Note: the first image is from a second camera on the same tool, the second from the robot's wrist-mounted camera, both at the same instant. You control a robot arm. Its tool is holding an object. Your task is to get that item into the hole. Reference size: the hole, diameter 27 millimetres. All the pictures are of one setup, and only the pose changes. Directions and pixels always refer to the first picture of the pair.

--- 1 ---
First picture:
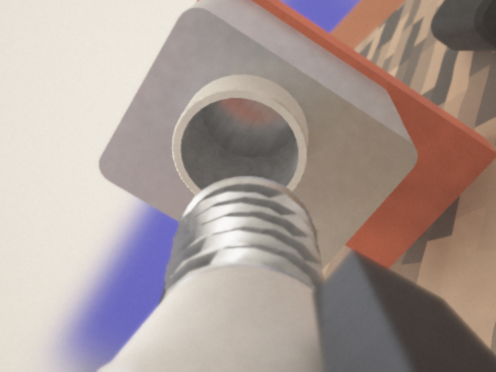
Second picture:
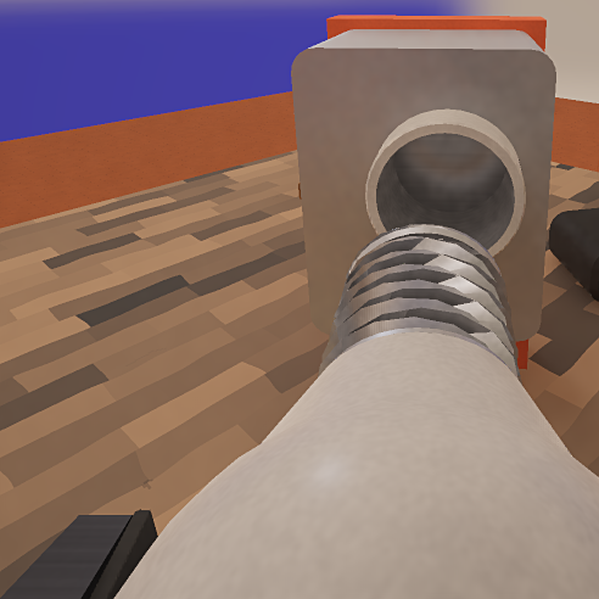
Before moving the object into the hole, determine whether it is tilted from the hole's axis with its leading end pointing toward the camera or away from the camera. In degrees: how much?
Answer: Away, 1 degree
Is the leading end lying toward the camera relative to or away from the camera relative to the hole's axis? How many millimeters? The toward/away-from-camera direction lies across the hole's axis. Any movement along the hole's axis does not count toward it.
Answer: Away, 4 mm
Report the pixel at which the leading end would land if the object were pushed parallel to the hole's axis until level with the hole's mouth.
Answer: (257, 174)
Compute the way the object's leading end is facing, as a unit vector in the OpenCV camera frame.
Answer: [0.00, -0.38, 0.92]
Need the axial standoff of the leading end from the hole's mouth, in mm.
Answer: 23 mm

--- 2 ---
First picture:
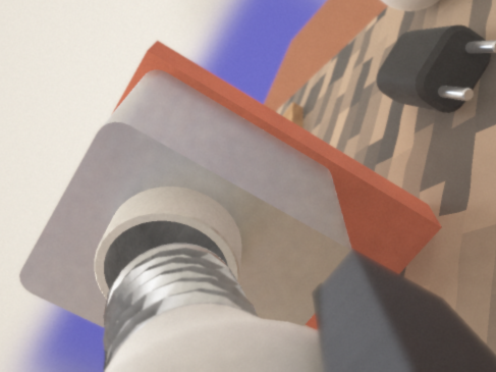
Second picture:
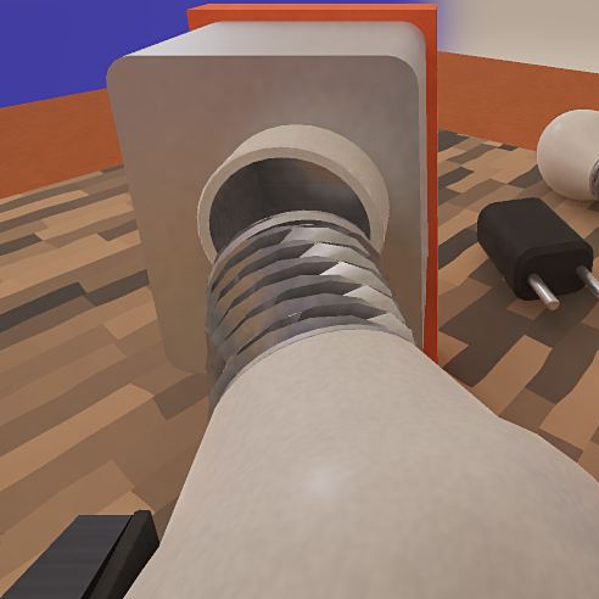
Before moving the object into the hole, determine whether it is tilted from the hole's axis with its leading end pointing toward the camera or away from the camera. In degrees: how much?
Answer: Away, 18 degrees
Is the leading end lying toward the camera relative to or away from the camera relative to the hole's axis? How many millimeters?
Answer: Toward, 3 mm
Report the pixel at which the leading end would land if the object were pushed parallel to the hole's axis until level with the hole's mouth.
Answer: (182, 268)
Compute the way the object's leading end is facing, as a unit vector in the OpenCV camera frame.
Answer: [-0.28, -0.13, 0.95]
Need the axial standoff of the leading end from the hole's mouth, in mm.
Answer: 11 mm

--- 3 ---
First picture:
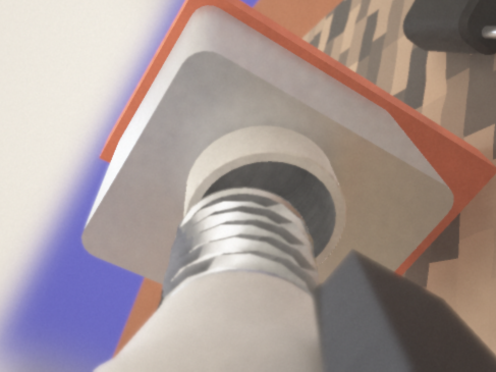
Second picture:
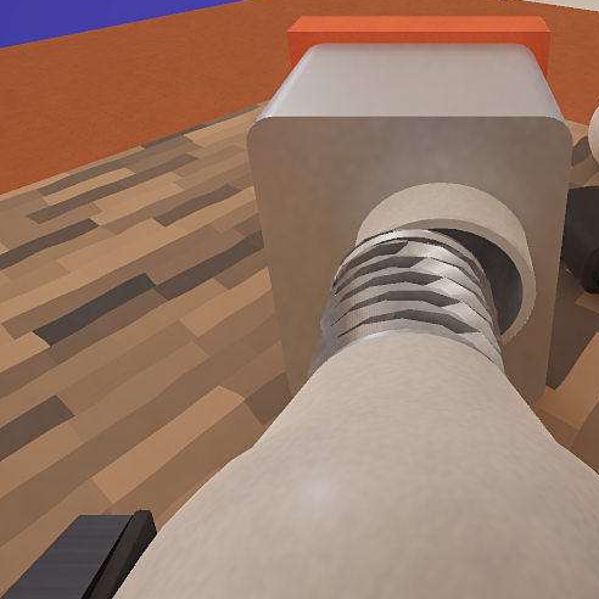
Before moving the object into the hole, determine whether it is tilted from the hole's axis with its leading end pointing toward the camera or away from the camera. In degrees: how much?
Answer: Away, 6 degrees
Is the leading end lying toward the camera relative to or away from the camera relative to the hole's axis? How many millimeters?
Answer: Away, 3 mm
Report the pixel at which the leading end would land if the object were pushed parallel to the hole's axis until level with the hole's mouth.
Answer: (243, 236)
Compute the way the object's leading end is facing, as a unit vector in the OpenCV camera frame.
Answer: [-0.01, -0.34, 0.94]
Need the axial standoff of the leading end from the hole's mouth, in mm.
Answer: 2 mm

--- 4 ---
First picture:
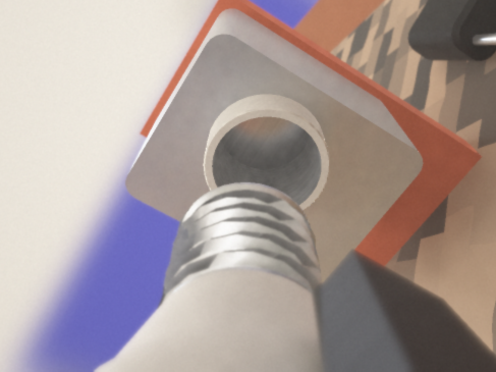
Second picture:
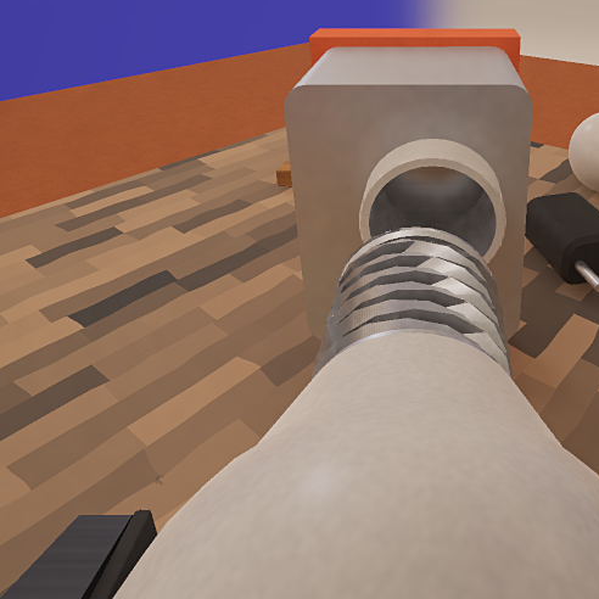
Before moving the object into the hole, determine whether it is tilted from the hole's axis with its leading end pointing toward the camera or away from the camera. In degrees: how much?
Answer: Away, 1 degree
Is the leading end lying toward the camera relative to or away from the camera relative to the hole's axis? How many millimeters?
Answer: 0 mm
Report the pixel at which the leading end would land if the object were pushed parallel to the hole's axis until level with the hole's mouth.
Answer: (248, 166)
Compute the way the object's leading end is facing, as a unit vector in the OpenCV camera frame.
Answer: [0.00, -0.36, 0.93]
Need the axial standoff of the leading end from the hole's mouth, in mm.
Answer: 31 mm

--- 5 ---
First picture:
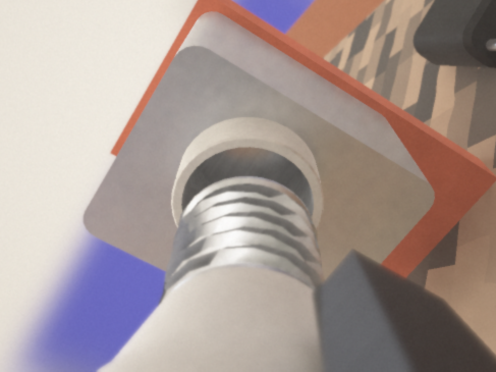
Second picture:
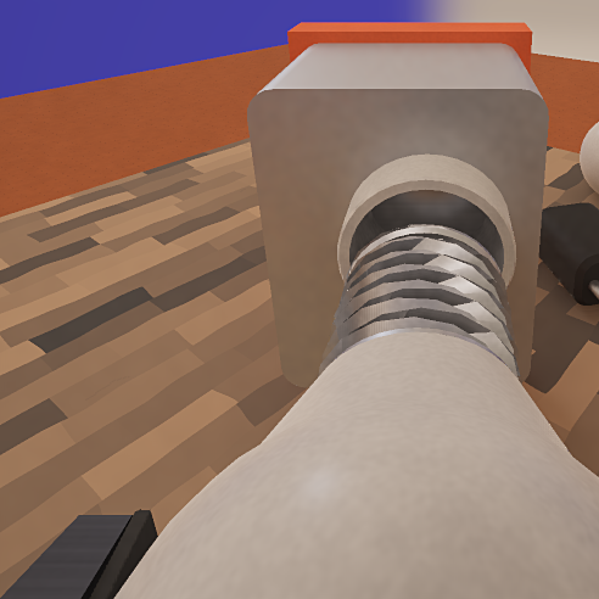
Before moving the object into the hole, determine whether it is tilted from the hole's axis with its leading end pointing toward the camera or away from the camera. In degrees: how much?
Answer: 0 degrees
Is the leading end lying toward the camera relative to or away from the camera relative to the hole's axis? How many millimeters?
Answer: 0 mm
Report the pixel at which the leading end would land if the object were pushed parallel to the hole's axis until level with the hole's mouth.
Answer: (247, 207)
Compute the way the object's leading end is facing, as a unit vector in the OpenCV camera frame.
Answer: [0.00, -0.38, 0.92]
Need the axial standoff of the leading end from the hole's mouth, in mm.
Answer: 9 mm
